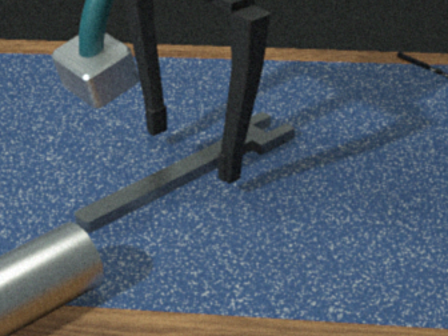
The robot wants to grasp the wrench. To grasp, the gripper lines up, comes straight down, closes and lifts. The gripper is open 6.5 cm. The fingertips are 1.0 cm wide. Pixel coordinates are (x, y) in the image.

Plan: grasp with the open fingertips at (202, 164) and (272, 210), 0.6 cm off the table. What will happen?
A finger hits the wrench on the way in.
